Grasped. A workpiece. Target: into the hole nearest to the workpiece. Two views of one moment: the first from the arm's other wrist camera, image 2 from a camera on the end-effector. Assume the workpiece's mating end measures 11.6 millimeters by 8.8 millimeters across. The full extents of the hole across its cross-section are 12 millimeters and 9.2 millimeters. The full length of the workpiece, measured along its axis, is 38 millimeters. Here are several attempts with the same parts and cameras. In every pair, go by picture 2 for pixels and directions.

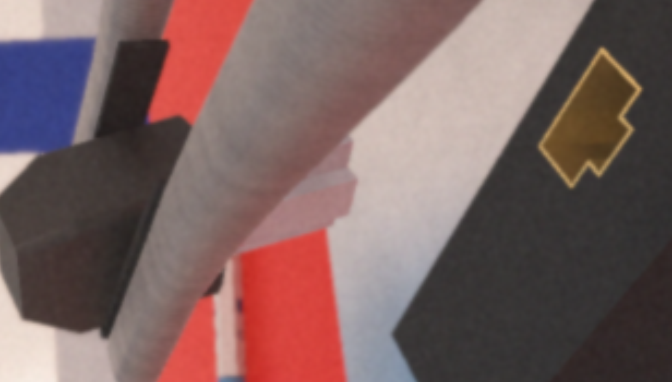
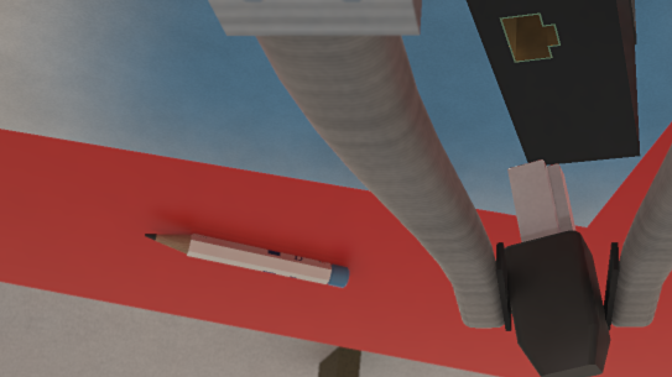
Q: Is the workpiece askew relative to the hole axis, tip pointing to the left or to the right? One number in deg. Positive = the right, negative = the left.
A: -11
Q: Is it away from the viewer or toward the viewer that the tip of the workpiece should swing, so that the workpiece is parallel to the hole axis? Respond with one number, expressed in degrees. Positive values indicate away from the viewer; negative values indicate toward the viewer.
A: +7
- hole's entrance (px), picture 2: (526, 38)
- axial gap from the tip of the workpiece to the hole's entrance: 27.5 mm

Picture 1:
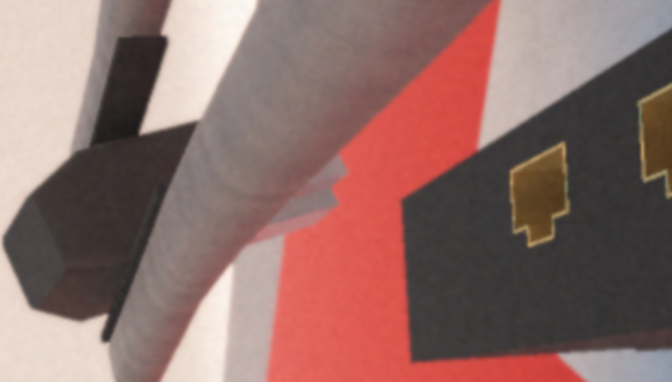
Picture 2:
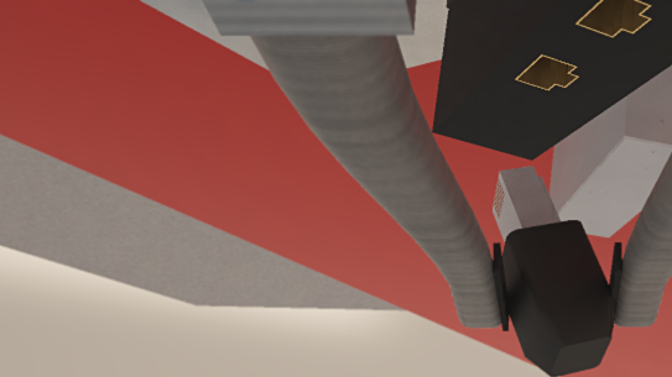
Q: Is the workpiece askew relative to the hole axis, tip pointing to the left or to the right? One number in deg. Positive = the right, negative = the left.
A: -23
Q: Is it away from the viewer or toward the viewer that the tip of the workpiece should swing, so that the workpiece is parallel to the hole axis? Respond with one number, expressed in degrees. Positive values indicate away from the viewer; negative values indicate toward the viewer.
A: -20
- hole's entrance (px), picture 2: (545, 73)
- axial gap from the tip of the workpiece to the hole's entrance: 25.1 mm

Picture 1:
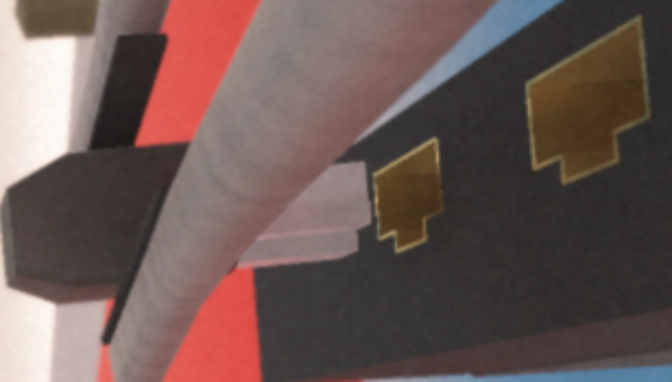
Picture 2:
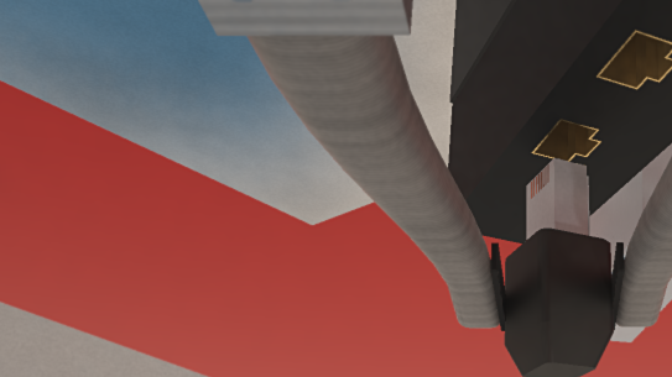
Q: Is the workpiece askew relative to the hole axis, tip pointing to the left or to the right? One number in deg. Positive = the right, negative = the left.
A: -1
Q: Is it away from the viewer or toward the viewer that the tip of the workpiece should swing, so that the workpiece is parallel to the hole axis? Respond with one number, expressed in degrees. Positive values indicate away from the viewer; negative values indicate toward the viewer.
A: +2
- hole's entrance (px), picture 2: (564, 141)
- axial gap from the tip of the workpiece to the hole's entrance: 4.9 mm

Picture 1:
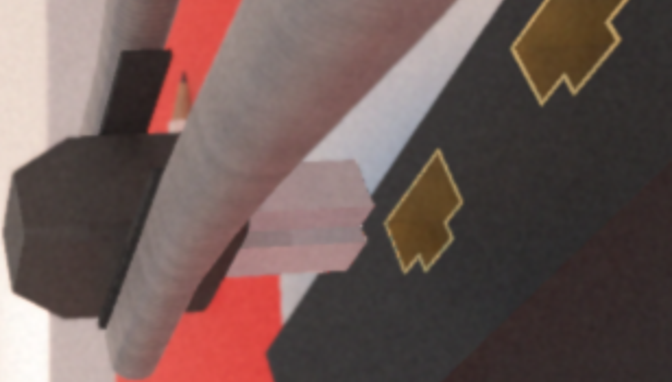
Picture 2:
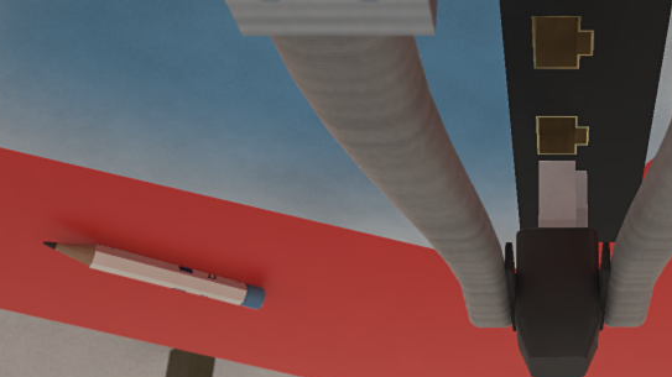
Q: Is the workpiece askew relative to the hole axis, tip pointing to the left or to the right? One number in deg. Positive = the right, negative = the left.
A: 0
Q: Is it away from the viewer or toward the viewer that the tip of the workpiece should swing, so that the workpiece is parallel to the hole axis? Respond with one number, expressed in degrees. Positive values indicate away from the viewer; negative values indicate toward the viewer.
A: 0
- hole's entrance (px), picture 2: (556, 135)
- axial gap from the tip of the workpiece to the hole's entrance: 9.1 mm

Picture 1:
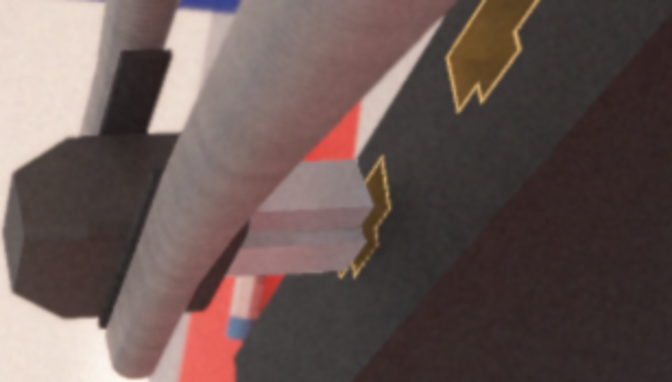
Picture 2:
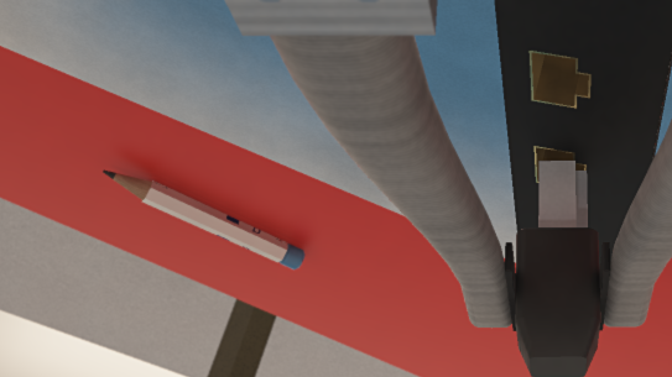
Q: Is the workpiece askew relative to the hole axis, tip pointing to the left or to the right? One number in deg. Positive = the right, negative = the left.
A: -11
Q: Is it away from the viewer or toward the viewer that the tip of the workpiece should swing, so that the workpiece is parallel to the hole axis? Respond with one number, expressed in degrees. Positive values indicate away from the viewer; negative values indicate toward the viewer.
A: -2
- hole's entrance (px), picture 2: (554, 167)
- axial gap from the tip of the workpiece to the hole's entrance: 2.5 mm
